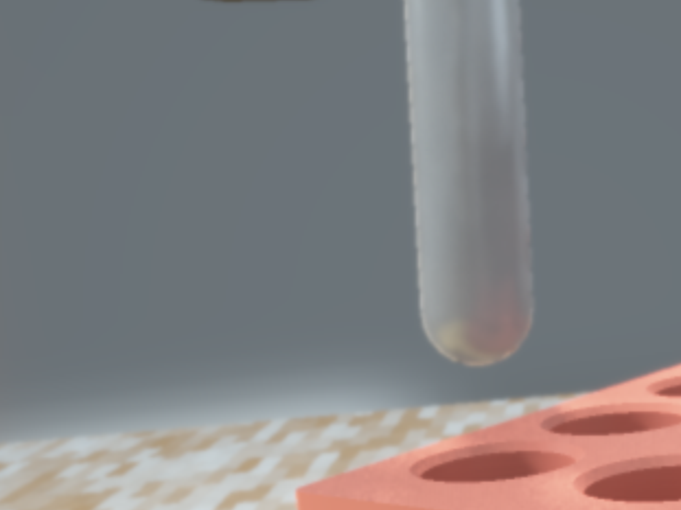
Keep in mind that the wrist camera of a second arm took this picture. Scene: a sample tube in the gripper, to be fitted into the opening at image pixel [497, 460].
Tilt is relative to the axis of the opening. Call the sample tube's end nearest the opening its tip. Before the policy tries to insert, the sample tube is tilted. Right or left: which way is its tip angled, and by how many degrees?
Left, 3 degrees
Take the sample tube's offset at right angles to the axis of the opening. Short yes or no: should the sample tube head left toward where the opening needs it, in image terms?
No
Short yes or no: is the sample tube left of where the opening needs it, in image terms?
Yes
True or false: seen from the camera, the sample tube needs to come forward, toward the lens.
True
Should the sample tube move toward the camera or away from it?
toward
